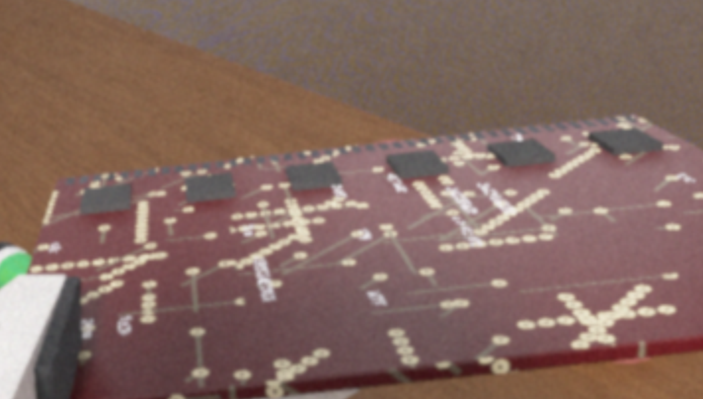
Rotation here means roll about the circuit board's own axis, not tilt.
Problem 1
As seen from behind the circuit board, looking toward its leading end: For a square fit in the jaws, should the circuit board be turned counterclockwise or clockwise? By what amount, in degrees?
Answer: Clockwise, 6.1 deg
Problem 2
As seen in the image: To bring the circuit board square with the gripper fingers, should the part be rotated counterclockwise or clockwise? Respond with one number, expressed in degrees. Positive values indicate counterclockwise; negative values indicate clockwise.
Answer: -6.1
